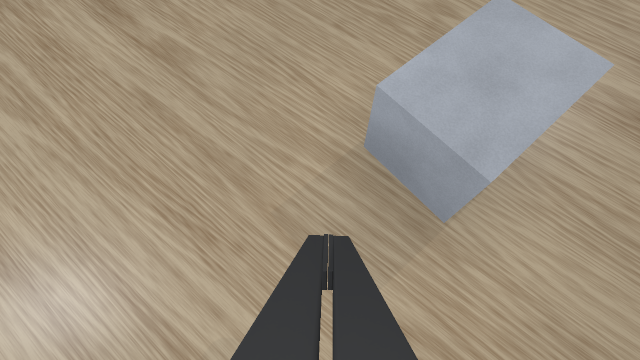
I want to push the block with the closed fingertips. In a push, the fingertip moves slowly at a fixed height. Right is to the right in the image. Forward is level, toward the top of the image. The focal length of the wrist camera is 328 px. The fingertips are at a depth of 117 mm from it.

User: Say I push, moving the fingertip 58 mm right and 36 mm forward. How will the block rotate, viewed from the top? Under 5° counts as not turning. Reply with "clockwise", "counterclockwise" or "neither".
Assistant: counterclockwise

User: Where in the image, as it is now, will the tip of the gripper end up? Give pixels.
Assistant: (475, 152)

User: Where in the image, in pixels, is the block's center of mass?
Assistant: (471, 111)

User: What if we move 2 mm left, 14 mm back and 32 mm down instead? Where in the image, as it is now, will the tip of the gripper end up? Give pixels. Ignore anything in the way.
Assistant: (323, 291)
